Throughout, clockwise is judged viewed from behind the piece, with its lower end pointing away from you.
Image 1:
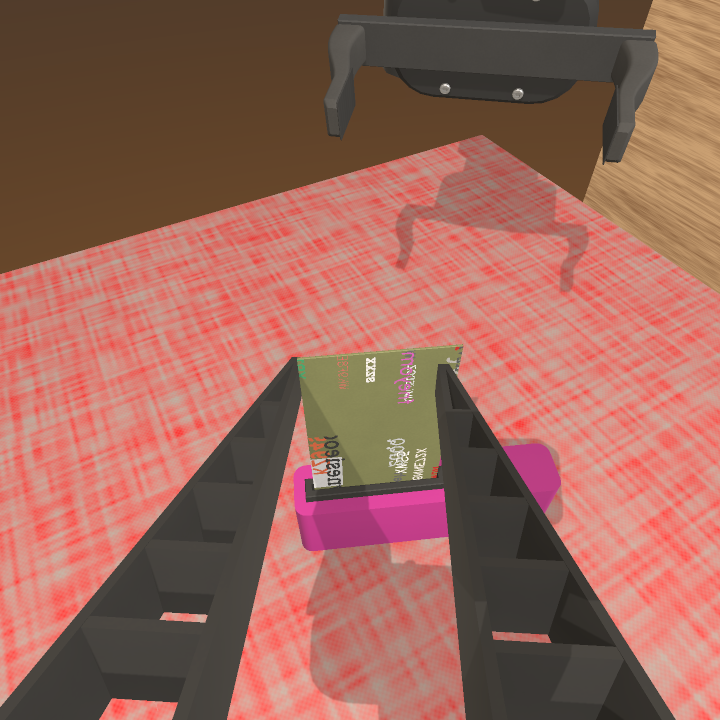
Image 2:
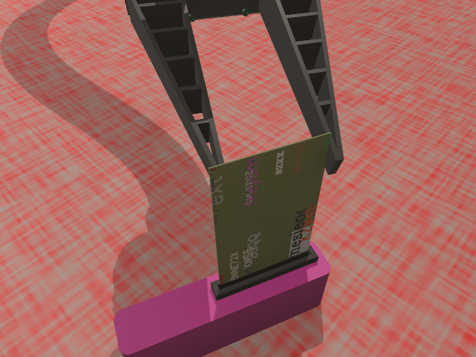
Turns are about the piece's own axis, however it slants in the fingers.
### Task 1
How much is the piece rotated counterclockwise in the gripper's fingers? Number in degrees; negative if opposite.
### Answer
+9
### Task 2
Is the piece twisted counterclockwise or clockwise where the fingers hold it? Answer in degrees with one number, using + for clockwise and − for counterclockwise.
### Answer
-9
